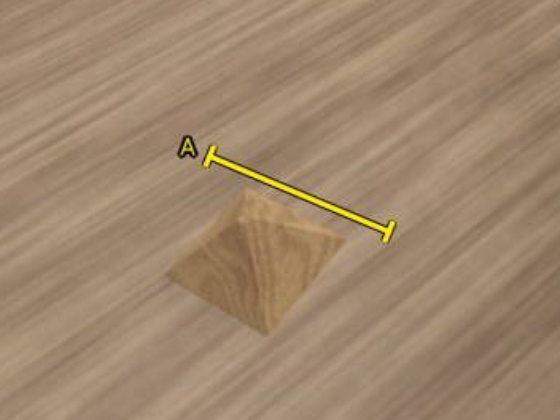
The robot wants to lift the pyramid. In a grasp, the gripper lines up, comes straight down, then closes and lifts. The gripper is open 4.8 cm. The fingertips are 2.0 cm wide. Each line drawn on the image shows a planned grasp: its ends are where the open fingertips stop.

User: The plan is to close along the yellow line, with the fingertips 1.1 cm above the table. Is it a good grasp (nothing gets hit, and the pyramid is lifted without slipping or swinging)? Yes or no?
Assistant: No
